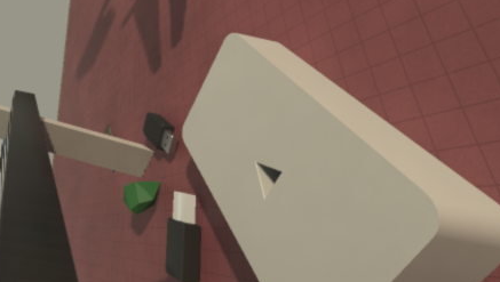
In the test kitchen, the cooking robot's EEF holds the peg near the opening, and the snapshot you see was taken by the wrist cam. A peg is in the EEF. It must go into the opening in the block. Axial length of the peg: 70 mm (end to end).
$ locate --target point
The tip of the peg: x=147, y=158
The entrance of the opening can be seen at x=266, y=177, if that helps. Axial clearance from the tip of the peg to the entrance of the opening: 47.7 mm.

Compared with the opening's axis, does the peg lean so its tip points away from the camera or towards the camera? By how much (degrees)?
3 deg towards

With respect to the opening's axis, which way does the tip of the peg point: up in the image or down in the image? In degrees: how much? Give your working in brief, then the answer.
Tip at x=147, y=158
50 mm back along its center line: x=17, y=122
If it were straight, that would be at x=14, y=133
The difference has a component of 11.7 px up in the image
At about 2.86 px/mm, that's 11.7 / 2.86 = 4.1 mm
Its rear end leans asin(4.1 / 50) = 5° that way, so its tip points down in the image
Final answer: 5 deg down

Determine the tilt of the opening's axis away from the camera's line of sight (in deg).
51

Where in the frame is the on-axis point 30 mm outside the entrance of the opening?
x=192, y=163

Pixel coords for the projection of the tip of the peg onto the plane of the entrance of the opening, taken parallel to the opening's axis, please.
x=266, y=180

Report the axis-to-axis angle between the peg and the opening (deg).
5
